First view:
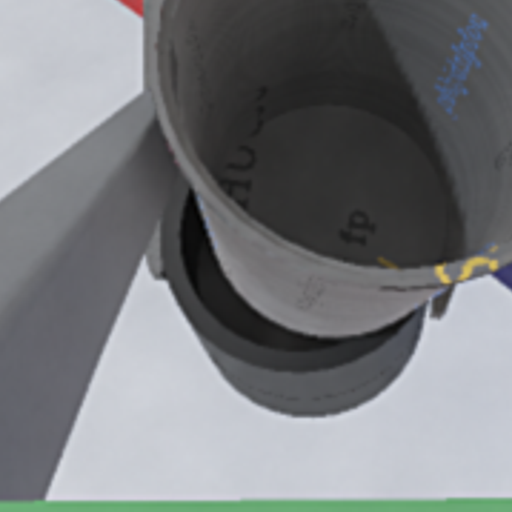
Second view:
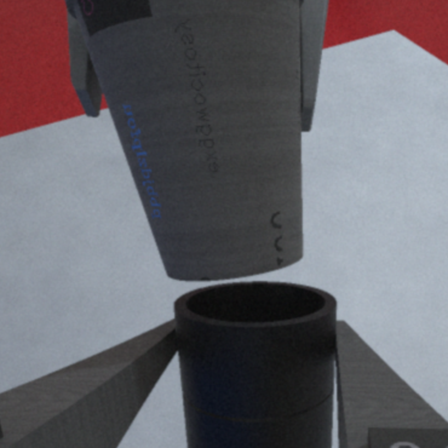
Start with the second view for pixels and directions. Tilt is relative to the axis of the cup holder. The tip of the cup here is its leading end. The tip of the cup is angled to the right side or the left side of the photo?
It is angled to the right side.
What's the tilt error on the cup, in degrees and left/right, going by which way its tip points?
7° right
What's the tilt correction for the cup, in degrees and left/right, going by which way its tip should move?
7° left
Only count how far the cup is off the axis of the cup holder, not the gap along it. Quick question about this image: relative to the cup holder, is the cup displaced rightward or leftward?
It's displaced leftward.
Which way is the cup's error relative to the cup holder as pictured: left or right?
Left
